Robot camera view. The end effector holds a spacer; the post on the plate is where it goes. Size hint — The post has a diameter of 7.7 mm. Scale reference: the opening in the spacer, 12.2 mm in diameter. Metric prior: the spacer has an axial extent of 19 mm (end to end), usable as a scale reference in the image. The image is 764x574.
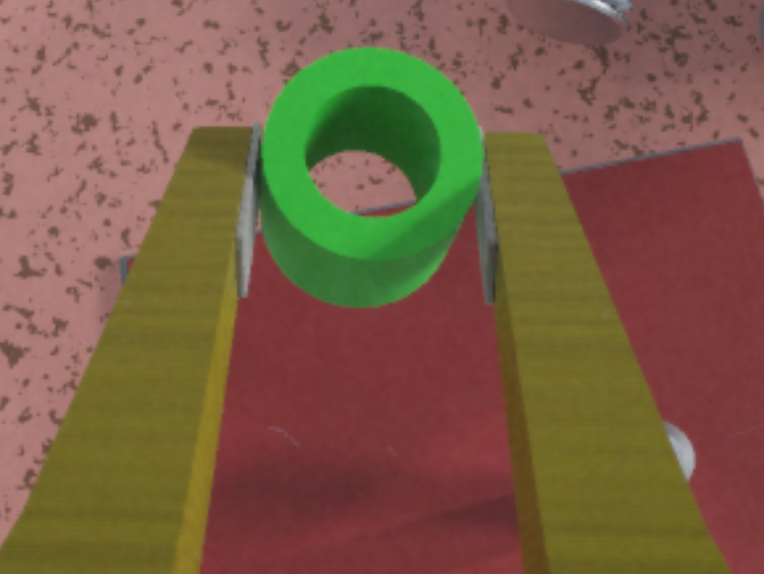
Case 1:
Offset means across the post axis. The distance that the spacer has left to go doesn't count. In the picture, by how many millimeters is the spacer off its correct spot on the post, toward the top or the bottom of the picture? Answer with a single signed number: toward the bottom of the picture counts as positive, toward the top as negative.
-18.9 mm
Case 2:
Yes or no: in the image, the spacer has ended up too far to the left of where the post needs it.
Yes
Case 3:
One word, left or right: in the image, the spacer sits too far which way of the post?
left
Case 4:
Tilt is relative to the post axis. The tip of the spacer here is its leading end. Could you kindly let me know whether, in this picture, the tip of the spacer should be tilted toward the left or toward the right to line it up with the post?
The tip should be tilted toward the right.
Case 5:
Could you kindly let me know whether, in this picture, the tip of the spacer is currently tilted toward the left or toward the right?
The tip is tilted toward the left.
